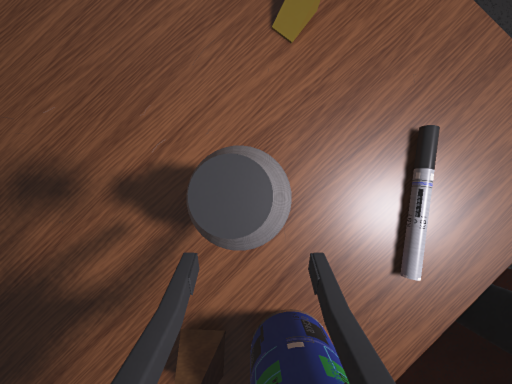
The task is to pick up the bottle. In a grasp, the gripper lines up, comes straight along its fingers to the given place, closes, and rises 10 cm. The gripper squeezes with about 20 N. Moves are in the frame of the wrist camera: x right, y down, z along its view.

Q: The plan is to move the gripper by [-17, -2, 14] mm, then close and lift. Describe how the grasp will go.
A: It slips out as the fingers close.

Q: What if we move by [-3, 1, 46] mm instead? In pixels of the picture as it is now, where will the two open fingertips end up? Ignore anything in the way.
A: [210, 241] and [288, 241]

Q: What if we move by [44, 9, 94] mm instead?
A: [278, 240] and [338, 240]

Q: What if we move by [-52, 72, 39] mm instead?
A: [126, 363] and [208, 363]

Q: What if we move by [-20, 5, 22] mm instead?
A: [170, 258] and [262, 258]

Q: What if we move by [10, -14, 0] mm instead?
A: [220, 230] and [330, 230]

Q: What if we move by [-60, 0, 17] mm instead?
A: [89, 251] and [185, 251]
